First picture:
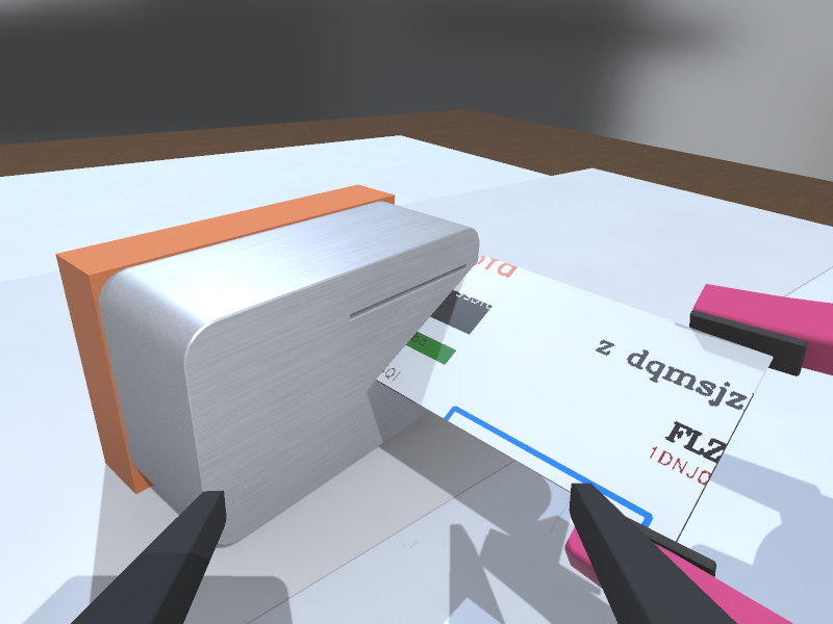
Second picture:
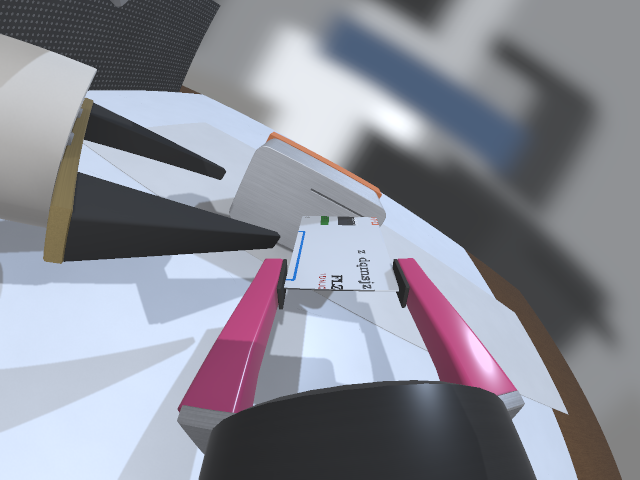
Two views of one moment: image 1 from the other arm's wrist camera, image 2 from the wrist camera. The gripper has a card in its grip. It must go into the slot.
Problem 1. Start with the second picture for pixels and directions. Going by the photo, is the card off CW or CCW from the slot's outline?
It's off 28.9° CCW.

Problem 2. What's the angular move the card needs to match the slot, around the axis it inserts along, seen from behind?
28.9 degrees clockwise

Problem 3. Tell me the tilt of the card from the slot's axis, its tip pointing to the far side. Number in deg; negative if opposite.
0.5

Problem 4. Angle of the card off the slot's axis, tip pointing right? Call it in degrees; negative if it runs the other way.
1.5

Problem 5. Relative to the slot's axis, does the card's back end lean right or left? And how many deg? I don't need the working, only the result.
1.5° left

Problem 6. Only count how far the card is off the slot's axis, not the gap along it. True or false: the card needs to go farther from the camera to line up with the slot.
False

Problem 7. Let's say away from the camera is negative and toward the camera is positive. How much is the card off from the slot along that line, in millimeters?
-4.7 mm
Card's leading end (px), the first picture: (432, 314)
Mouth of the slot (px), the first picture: (415, 289)
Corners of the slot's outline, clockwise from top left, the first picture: (352, 314), (465, 264), (465, 268), (352, 318)
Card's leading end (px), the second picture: (339, 216)
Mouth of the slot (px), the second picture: (343, 206)
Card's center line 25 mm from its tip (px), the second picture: (340, 232)
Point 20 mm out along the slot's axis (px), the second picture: (344, 217)
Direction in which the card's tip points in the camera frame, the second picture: [0.05, -0.47, 0.88]
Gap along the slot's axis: 7.5 mm
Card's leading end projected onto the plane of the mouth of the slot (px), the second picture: (339, 213)
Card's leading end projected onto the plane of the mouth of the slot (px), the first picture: (414, 306)

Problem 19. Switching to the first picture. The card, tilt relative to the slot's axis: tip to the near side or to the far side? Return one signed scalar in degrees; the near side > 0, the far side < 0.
-1.0
